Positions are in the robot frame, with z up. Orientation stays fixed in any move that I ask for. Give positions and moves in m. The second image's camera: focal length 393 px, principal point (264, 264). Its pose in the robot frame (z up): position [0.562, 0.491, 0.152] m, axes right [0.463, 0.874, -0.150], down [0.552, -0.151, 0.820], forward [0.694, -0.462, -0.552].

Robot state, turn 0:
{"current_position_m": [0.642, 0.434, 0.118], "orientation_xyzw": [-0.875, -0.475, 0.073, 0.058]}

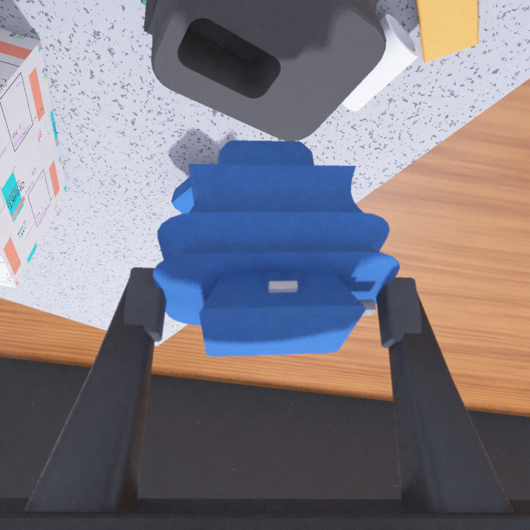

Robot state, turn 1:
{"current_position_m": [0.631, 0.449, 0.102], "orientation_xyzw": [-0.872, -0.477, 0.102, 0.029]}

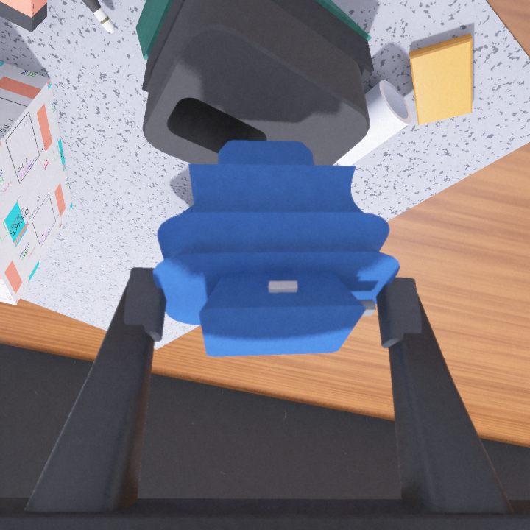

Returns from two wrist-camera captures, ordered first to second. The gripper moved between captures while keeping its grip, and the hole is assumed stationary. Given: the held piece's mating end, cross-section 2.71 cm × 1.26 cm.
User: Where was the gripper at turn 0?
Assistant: [0.642, 0.434, 0.118]
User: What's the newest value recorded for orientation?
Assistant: [-0.872, -0.477, 0.102, 0.029]
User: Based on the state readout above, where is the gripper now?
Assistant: [0.631, 0.449, 0.102]
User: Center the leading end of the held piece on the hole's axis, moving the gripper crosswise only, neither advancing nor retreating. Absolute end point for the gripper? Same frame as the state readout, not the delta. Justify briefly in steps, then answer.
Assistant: Now at [0.631, 0.449, 0.102]
Move by [-0.005, -0.014, 0.002]
x: 0.631 - 0.005 = 0.626
y: 0.449 - 0.014 = 0.435
z: 0.102 + 0.002 = 0.104
Answer: [0.626, 0.435, 0.104]
